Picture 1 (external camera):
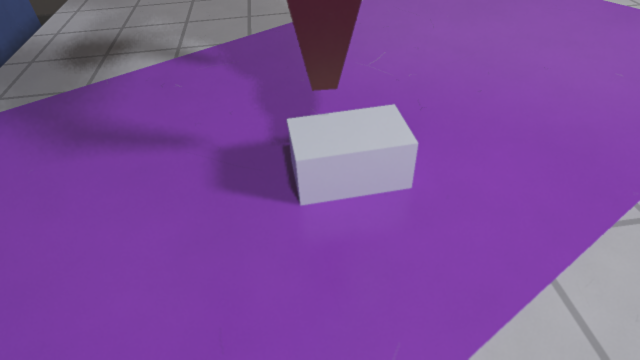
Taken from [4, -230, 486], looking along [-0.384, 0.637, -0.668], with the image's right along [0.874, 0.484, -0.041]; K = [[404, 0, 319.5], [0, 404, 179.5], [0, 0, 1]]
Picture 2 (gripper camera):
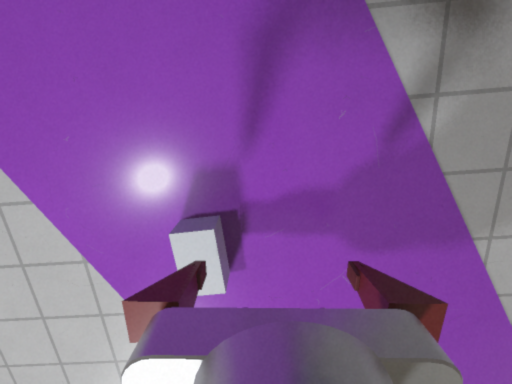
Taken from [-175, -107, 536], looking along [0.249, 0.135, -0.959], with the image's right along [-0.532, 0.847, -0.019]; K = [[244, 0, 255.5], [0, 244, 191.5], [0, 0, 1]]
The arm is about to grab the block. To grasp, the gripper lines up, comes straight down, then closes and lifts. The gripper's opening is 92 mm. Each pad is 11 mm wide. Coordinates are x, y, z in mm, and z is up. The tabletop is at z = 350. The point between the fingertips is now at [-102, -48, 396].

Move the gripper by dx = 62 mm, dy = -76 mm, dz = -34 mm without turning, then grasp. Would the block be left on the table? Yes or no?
Yes

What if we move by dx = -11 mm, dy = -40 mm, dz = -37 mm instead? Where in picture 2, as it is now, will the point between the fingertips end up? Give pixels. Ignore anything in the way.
[237, 205]

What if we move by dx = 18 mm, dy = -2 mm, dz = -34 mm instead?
[259, 258]

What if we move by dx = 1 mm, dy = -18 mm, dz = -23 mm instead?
[253, 239]

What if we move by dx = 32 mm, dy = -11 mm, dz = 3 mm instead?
[237, 297]

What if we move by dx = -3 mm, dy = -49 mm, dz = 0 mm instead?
[213, 227]

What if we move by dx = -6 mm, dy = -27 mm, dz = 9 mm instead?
[245, 249]

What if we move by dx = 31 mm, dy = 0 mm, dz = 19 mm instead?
[250, 322]

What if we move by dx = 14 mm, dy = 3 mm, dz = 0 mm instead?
[268, 285]
